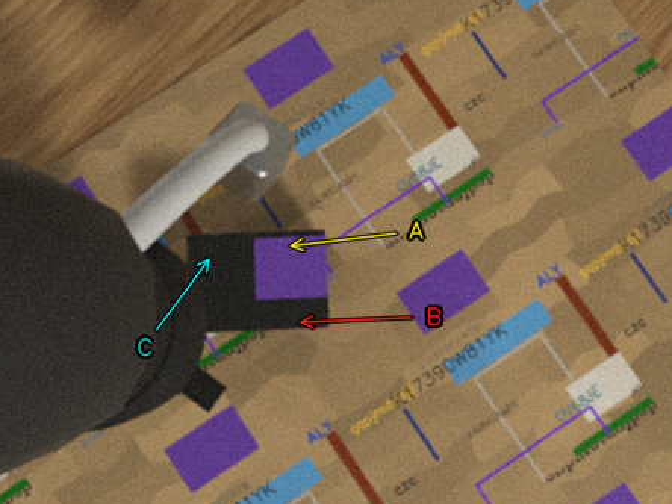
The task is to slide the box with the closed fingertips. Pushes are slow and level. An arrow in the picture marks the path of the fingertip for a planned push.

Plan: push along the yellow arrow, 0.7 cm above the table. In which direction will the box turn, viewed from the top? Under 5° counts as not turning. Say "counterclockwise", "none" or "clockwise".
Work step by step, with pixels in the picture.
The push goes from [395, 233] to [291, 245].
In the picture, it goes mostly left.
The center of mass is at [259, 283].
The push's line passes above the center of mass.
Pushing left, above the center of mass, turns it counterclockwise.
Answer: counterclockwise
